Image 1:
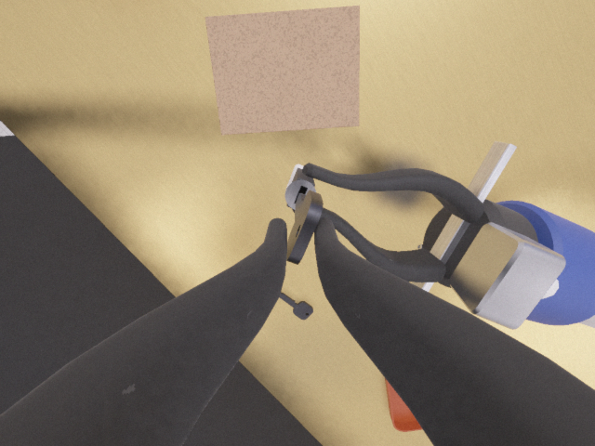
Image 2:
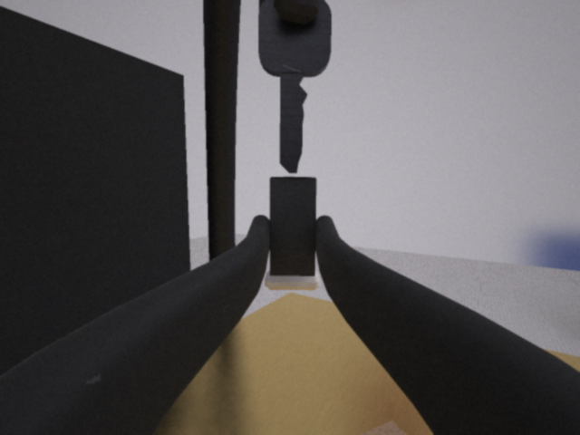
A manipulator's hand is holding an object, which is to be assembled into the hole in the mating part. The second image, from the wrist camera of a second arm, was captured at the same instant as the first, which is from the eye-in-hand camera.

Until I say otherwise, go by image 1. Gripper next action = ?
It's lined up and straight, so slide it straight in.

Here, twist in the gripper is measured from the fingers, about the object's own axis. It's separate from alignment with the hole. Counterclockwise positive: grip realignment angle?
+22°

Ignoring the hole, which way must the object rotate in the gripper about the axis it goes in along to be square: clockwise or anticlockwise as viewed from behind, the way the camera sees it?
anticlockwise
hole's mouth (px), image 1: [300, 195]
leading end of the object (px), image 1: [301, 196]
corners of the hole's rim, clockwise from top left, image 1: [301, 185], [308, 187], [300, 205], [293, 203]
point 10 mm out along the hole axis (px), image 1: [301, 201]
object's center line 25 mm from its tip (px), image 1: [302, 212]
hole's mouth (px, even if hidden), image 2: [293, 177]
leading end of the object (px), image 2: [292, 173]
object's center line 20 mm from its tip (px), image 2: [293, 107]
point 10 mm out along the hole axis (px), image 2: [293, 145]
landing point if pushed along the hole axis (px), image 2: [292, 177]
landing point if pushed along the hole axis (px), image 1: [301, 195]
